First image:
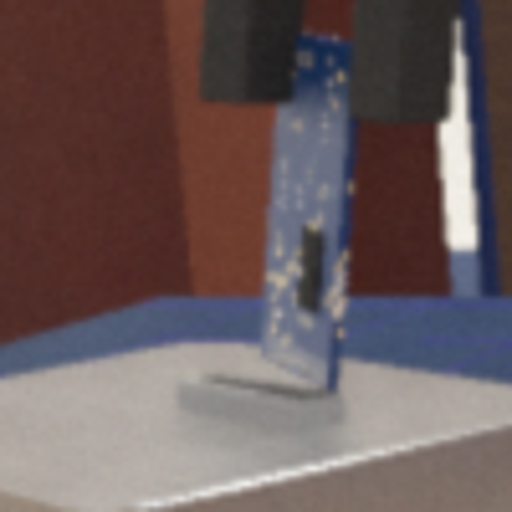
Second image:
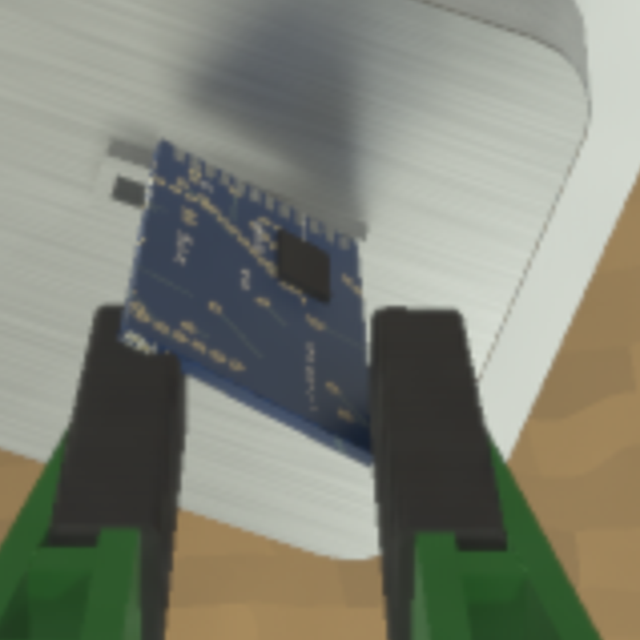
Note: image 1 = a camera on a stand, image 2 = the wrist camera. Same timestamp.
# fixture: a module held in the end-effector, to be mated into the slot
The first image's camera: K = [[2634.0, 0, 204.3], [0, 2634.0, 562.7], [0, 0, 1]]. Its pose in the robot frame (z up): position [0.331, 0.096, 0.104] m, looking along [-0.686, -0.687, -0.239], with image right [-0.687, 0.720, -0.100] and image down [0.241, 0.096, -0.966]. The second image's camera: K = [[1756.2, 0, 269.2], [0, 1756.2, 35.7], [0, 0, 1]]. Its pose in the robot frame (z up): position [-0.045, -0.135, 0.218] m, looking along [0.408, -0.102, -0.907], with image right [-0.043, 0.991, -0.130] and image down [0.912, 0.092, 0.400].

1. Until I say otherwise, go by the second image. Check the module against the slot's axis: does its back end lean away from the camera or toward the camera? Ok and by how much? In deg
Toward, 7.4 deg
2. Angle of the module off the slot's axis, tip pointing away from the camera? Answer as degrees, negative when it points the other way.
7.4
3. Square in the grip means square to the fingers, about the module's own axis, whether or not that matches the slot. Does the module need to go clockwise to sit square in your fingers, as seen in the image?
No
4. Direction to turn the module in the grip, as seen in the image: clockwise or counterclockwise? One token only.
counterclockwise
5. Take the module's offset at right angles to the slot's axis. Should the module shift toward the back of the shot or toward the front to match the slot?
Toward the back
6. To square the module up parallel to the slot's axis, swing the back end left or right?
Left
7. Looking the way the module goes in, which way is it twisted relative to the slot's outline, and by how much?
Clockwise, 12.5°
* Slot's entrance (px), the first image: [256, 386]
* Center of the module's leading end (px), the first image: [298, 373]
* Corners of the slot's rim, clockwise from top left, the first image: [194, 379], [214, 375], [322, 394], [302, 398]
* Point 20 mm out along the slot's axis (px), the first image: [243, 247]
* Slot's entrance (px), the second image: [226, 224]
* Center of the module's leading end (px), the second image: [257, 195]
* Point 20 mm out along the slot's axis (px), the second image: [198, 315]
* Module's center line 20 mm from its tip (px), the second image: [254, 269]
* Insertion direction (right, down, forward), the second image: [0.13, -0.40, 0.91]
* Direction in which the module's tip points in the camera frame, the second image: [0.01, -0.31, 0.95]
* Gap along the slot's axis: 1.1 mm
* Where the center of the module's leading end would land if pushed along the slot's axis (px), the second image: [258, 191]
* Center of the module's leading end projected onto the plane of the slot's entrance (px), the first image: [298, 381]
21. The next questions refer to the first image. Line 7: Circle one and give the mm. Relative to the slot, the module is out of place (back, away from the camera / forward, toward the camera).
Back, away from the camera, 1.1 mm
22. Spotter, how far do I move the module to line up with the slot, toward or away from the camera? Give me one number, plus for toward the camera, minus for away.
+1.1 mm
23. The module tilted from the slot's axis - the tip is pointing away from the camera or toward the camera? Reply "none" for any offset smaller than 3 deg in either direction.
none
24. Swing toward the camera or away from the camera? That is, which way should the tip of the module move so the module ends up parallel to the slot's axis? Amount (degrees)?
Toward, 0.1 deg
